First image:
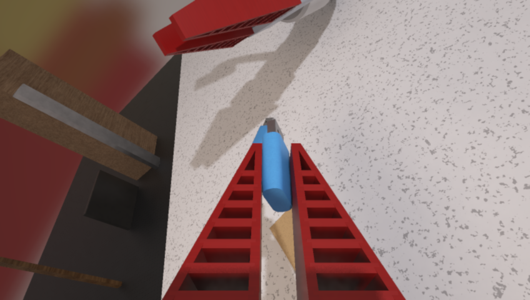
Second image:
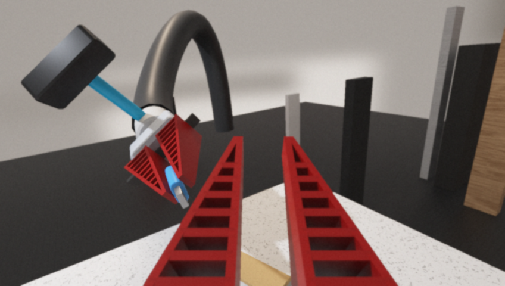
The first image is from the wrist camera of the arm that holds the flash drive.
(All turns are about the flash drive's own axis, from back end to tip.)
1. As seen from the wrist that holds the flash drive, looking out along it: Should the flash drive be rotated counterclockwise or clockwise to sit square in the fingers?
clockwise
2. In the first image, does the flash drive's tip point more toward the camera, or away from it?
away
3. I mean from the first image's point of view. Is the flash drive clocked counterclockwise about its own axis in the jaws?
yes
